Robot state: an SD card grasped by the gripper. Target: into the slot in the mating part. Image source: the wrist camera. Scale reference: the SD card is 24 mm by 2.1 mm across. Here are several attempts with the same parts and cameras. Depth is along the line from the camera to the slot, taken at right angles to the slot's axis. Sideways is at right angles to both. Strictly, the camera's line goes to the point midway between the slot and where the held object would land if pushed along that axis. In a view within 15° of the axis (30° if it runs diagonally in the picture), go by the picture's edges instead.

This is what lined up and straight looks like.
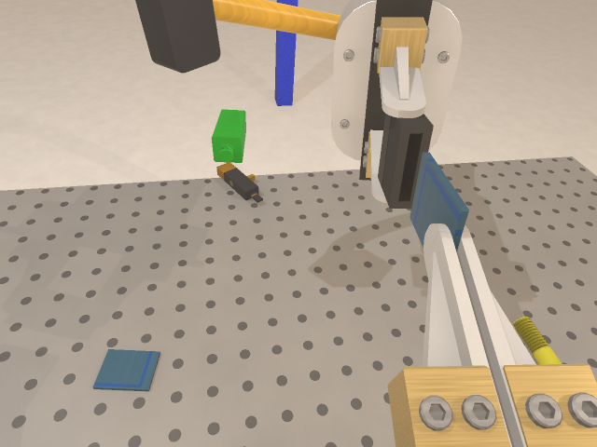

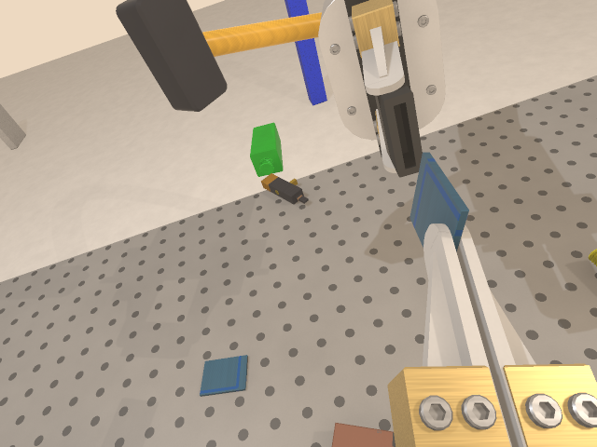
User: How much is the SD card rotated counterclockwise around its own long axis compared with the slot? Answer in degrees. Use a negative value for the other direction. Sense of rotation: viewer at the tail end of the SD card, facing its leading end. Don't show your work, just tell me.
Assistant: -18
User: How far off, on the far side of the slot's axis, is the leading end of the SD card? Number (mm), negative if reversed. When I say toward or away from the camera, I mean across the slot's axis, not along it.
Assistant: 3.5
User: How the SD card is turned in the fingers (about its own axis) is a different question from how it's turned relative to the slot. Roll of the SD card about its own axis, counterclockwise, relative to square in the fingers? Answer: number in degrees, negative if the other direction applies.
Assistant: 0
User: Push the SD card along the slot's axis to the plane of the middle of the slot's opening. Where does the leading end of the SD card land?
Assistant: (399, 150)

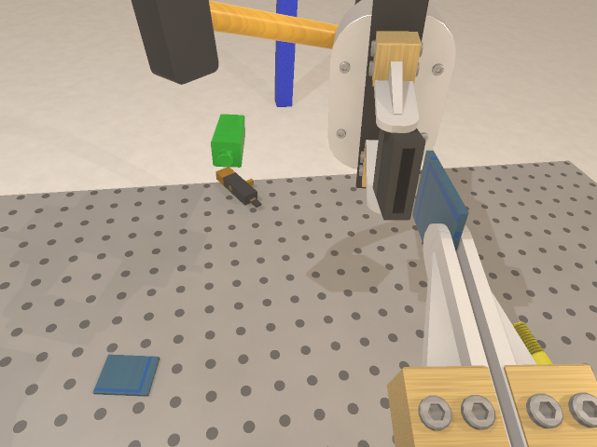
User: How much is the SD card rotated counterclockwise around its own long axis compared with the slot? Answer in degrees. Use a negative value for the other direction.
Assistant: 0
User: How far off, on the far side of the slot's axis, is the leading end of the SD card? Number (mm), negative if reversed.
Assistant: -3.9
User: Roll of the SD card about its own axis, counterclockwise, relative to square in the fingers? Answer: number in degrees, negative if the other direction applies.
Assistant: 0
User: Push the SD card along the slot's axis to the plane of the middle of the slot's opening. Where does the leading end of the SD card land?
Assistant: (412, 167)
